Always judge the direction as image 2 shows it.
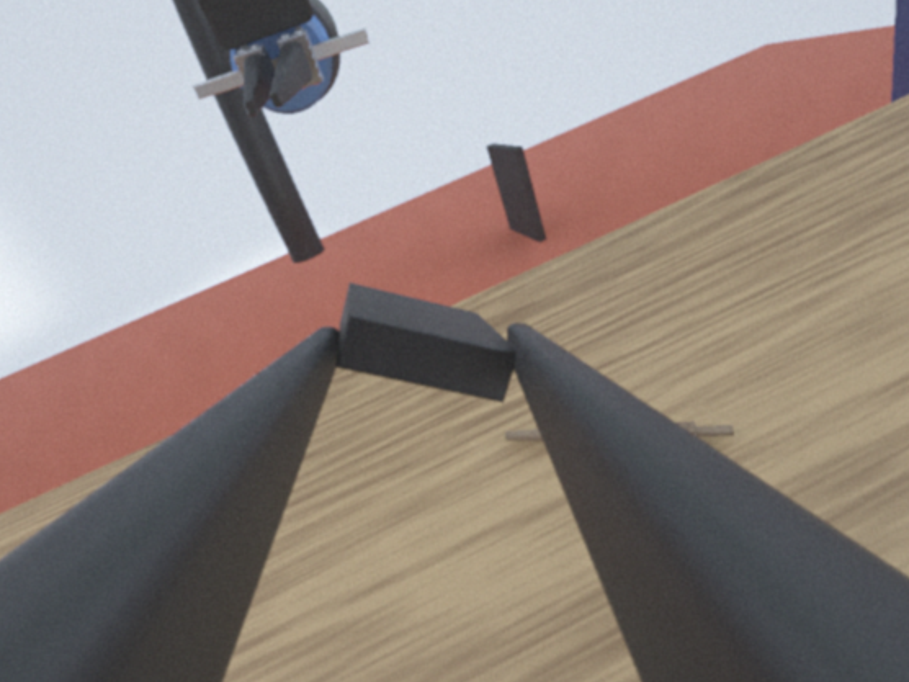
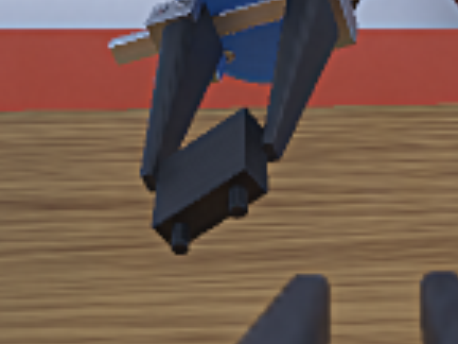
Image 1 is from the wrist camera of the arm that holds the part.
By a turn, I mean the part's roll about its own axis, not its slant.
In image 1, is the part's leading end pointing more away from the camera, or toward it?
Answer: away
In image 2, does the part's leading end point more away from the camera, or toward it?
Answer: toward
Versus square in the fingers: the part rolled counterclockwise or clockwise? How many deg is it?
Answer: counterclockwise, 16.1°
